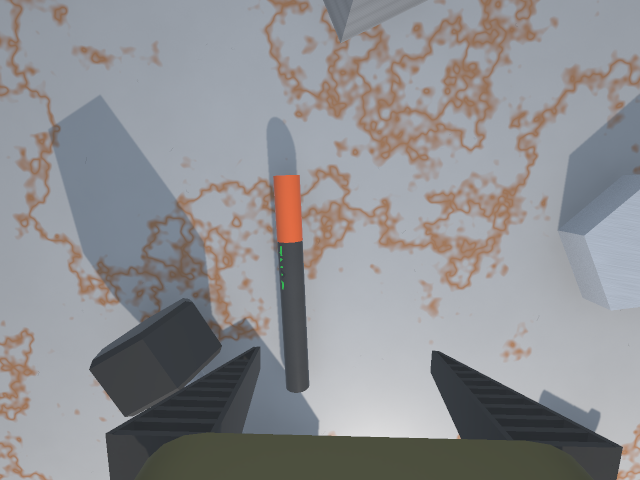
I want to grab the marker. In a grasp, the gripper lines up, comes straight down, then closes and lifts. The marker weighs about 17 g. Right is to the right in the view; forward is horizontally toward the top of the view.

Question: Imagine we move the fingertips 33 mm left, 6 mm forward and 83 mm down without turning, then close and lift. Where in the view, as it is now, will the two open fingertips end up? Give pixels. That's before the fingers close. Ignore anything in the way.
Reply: (233, 283) and (340, 285)

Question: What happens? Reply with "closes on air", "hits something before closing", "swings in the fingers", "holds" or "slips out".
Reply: holds
